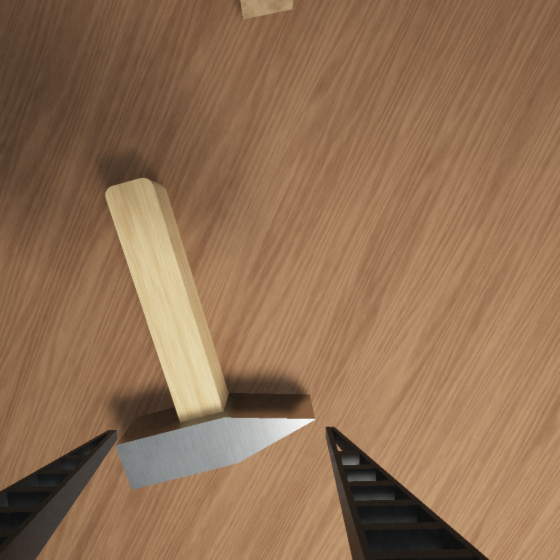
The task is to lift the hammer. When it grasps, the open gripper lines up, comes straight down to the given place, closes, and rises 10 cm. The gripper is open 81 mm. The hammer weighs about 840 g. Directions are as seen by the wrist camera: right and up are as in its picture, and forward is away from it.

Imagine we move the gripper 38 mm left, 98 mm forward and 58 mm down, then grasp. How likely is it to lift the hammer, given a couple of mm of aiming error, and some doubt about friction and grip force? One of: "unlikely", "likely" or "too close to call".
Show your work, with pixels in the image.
Open fingertips: [131, 451] and [250, 449]
Their height above the table: 14 mm
Way in: clear.
The fingers overlap it by 18 mm from their tips.
They meet a corner or a slope.
That's too steep for friction to hold.
Answer: unlikely

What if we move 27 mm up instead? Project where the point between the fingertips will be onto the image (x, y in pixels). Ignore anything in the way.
[221, 363]

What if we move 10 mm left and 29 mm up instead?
[195, 357]

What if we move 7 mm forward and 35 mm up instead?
[224, 339]

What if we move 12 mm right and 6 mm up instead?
[251, 417]

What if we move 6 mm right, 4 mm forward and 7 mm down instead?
[239, 445]

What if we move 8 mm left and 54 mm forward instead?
[224, 387]

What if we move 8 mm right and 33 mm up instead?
[243, 348]
